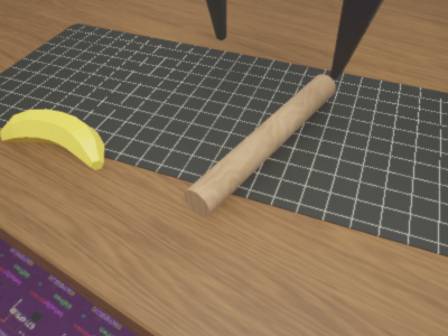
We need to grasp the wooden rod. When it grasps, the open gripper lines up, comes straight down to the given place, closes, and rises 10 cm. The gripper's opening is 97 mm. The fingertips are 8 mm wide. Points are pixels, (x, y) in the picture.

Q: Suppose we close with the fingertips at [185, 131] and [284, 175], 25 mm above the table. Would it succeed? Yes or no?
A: No
